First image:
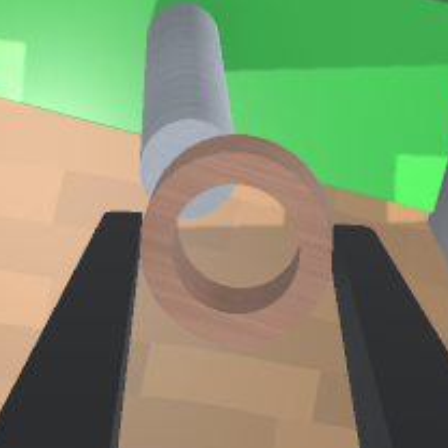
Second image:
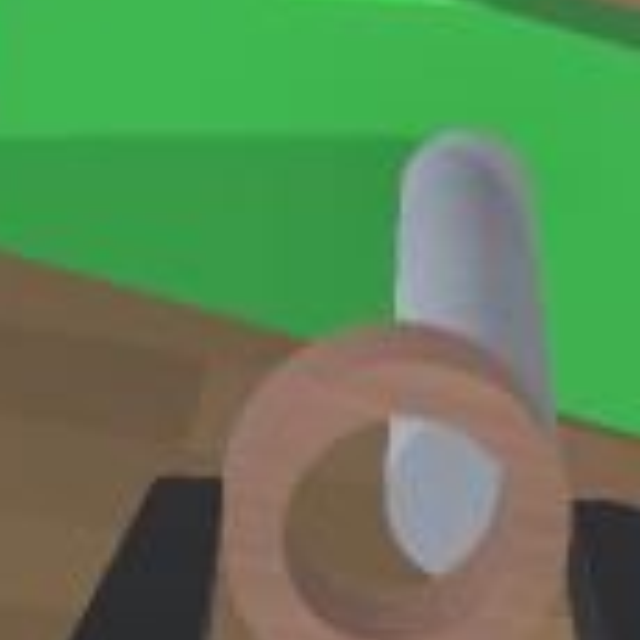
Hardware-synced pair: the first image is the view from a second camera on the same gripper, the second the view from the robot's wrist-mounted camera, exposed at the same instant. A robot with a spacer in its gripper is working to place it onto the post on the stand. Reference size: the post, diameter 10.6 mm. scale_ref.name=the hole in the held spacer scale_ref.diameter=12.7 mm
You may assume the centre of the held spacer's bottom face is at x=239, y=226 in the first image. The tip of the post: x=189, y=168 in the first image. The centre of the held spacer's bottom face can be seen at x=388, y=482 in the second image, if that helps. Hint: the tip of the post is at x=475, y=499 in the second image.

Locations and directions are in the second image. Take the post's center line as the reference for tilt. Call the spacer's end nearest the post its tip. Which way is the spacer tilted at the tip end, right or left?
Left
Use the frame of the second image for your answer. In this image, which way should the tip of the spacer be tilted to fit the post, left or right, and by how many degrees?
Right, 7.6 degrees
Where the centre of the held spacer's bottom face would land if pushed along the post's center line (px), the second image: x=390, y=436
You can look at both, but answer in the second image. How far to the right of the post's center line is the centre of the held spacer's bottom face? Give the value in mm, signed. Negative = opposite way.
-5.0
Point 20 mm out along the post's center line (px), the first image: x=193, y=253
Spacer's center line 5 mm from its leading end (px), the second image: x=398, y=528
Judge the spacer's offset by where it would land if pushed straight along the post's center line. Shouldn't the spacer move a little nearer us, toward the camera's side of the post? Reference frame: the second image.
No
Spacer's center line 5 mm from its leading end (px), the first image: x=235, y=247
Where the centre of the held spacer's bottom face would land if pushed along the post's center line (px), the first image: x=236, y=203
